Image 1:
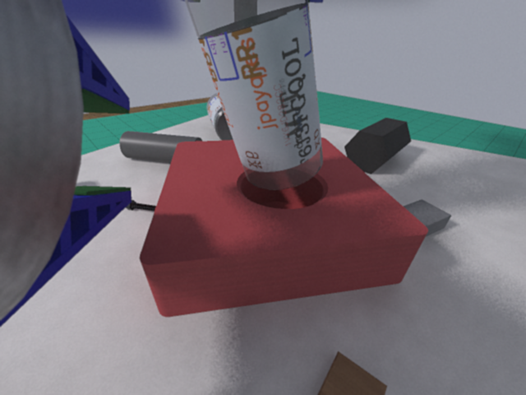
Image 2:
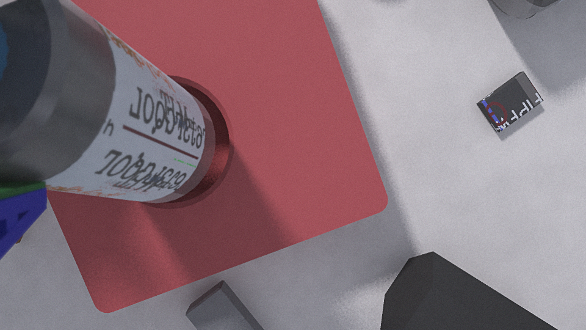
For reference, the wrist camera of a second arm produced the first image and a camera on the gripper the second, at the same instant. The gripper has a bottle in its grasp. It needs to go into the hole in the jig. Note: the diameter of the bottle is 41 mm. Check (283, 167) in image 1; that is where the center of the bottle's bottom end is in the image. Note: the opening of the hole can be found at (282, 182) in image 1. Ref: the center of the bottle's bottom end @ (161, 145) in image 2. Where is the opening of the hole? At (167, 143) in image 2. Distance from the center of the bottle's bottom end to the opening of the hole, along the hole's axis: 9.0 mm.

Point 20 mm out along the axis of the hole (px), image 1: (284, 148)
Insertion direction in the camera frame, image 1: [-0.03, 0.84, 0.55]
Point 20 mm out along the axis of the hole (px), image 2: (150, 145)
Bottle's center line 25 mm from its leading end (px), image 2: (124, 129)
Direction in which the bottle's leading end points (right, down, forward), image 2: [0.16, 0.14, 0.98]
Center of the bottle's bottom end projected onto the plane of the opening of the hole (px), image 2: (168, 143)
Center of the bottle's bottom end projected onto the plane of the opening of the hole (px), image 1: (282, 182)
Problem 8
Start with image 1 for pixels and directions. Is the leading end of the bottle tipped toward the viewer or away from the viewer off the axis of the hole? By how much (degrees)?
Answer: 9° away
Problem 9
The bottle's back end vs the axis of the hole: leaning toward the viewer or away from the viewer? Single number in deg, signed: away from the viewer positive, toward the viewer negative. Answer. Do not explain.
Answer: -9
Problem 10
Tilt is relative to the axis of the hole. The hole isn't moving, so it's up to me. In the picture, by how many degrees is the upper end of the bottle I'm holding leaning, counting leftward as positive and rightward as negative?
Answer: 14°
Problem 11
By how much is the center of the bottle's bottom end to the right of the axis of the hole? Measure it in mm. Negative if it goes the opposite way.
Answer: 0.3
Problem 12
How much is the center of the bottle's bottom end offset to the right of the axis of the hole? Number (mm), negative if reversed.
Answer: 0.3
